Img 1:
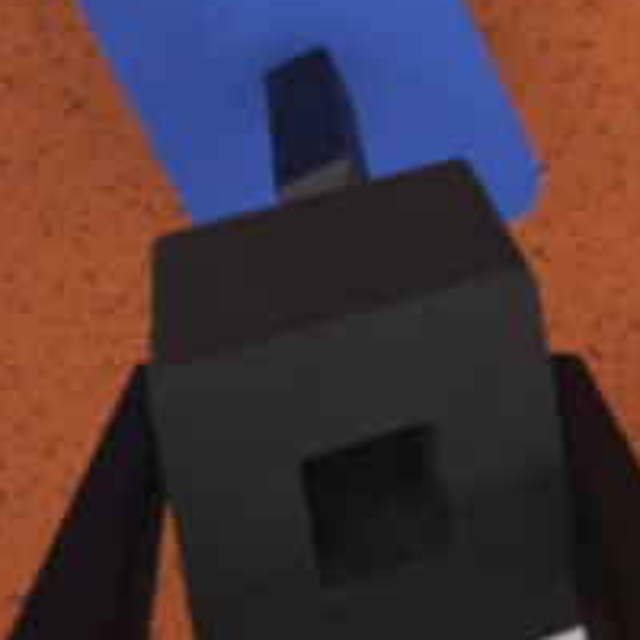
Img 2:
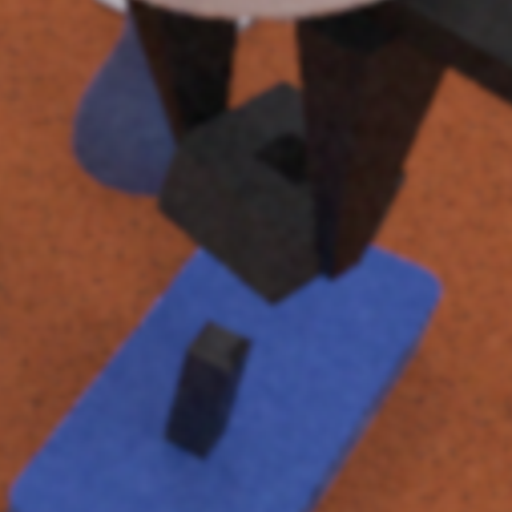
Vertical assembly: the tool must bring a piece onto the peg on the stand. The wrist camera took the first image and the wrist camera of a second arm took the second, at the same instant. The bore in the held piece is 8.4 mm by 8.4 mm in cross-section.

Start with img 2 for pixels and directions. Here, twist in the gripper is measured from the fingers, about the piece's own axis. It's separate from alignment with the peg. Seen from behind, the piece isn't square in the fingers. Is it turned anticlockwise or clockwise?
anticlockwise
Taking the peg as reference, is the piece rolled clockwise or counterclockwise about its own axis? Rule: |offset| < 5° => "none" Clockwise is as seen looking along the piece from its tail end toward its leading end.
Clockwise
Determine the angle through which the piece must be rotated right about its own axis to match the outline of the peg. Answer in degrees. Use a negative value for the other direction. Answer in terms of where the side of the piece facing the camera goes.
+16
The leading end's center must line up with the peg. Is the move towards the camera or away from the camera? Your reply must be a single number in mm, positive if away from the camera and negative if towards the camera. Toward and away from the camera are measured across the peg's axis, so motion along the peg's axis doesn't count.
-4.5
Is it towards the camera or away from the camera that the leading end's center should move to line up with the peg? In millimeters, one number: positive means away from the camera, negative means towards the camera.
-4.5
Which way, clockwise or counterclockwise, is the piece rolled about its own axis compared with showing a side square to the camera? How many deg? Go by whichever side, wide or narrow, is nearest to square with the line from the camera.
26° clockwise
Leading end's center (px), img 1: [338, 348]
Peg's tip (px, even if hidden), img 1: [330, 219]
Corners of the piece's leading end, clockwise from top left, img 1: [147, 235], [468, 151], [516, 453], [203, 551]
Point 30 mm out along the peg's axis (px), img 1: [383, 532]
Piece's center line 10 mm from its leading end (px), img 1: [367, 464]
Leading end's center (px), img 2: [264, 224]
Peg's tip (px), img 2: [221, 338]
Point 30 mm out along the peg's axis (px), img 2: [262, 191]
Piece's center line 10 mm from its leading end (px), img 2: [286, 173]
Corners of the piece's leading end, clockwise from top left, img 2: [150, 207], [258, 144], [378, 239], [271, 309]
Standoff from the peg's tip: 20.3 mm
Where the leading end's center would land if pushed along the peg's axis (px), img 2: [237, 320]
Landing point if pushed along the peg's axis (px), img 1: [312, 175]
